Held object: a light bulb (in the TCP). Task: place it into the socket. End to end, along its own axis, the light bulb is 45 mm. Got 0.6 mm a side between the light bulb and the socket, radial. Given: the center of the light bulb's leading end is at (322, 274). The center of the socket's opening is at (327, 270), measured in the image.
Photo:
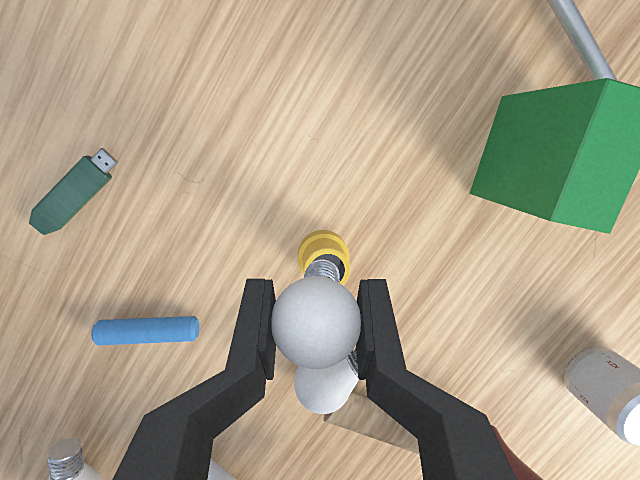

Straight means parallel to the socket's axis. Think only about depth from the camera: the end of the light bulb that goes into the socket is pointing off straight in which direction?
Toward the camera

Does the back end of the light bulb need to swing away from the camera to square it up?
No

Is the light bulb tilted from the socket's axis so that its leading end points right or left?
Right

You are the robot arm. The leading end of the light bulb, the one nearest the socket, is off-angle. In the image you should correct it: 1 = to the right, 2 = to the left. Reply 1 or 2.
2

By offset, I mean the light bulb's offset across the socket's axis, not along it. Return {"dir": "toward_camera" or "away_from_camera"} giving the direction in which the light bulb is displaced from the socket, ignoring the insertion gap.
{"dir": "toward_camera"}

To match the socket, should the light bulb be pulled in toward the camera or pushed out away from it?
Pushed out

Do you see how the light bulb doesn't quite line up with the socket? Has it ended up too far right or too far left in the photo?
It's ended up too far left.
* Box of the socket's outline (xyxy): [309, 253, 344, 287]
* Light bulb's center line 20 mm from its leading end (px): (318, 302)
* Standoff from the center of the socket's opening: 9 mm
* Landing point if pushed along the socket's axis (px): (320, 266)
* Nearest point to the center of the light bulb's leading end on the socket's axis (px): (329, 279)
